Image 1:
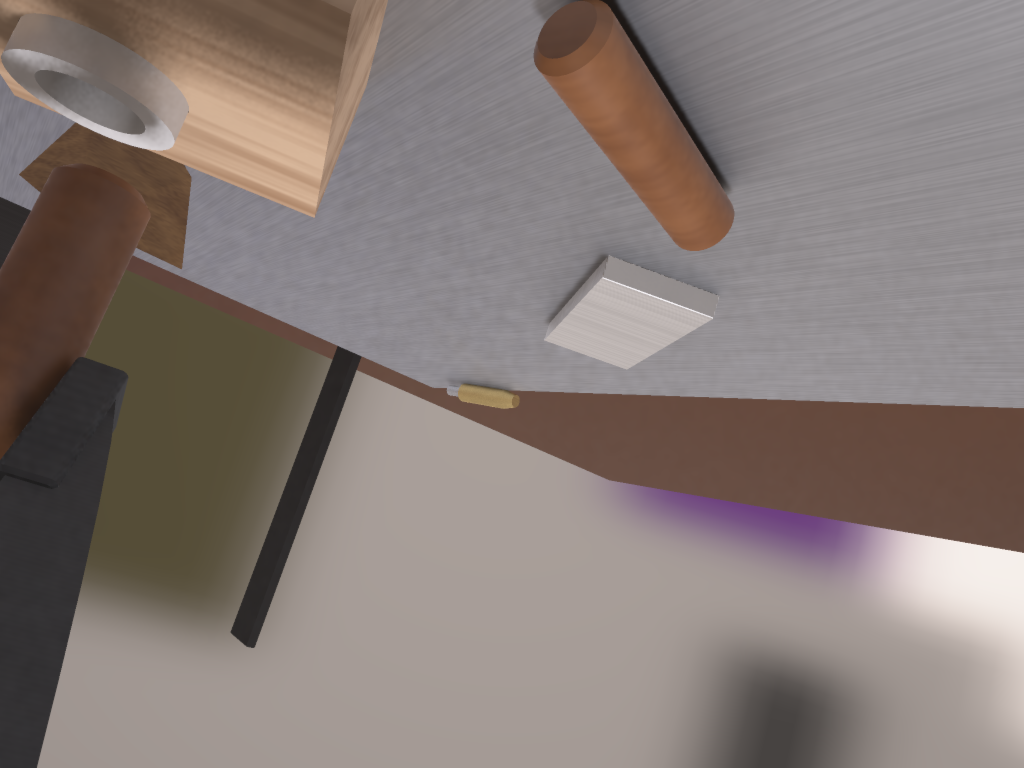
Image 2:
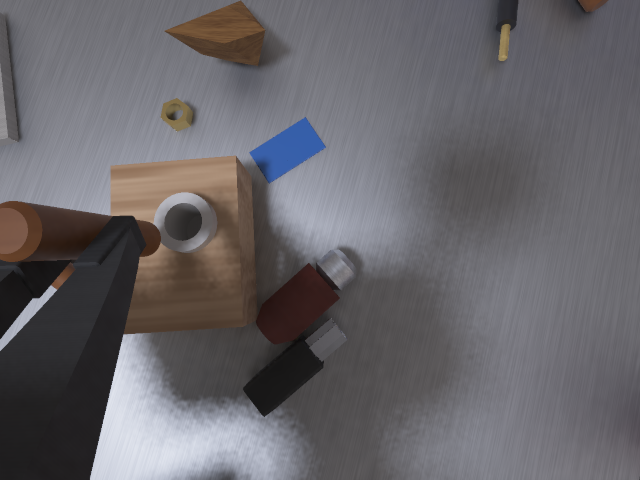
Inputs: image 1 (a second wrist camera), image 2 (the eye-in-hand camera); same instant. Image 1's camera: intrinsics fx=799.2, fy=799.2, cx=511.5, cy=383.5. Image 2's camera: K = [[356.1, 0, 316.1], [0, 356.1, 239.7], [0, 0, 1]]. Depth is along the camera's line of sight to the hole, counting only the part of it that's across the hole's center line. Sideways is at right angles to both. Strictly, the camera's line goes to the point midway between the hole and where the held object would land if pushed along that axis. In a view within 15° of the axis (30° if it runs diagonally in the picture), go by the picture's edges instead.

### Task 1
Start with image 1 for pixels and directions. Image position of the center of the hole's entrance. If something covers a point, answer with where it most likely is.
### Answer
[91, 104]
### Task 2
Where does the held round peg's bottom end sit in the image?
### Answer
[107, 184]
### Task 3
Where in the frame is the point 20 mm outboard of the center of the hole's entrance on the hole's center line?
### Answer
[33, 227]
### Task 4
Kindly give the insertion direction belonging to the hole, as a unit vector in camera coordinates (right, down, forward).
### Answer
[0.30, -0.93, 0.20]
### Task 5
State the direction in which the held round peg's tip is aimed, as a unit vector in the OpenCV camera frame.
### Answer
[0.27, -0.92, 0.29]
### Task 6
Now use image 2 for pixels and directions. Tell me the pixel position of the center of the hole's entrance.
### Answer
[183, 221]
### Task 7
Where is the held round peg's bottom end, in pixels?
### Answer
[145, 239]
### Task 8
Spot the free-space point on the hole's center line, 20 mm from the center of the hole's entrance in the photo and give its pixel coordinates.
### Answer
[158, 211]
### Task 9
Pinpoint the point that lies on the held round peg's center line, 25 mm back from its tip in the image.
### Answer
[101, 236]
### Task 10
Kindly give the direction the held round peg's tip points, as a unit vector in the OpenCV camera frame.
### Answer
[0.03, 0.03, 1.00]
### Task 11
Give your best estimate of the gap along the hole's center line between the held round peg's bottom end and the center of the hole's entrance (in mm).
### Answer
12.3 mm
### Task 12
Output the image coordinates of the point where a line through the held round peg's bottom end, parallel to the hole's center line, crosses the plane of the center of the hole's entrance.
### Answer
[161, 243]
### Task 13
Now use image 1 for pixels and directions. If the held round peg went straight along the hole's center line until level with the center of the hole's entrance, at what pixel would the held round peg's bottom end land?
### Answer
[143, 105]
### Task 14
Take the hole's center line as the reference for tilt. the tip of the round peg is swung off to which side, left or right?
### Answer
right
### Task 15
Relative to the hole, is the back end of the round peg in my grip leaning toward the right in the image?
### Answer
No
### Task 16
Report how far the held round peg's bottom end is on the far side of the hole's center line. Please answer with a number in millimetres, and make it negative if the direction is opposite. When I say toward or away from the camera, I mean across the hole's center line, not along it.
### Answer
-10.1
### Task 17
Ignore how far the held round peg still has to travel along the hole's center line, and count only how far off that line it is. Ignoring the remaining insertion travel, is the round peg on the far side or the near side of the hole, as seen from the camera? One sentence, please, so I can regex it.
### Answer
It is on the near side.
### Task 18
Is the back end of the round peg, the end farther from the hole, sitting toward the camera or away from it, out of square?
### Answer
Toward the camera
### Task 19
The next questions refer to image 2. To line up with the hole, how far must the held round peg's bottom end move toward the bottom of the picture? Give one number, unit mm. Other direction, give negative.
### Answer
-10.5
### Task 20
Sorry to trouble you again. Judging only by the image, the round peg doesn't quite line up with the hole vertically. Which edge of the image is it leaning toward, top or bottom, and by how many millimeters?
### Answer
Bottom, 10.5 mm
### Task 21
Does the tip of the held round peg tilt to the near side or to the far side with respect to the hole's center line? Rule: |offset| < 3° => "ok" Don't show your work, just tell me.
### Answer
ok
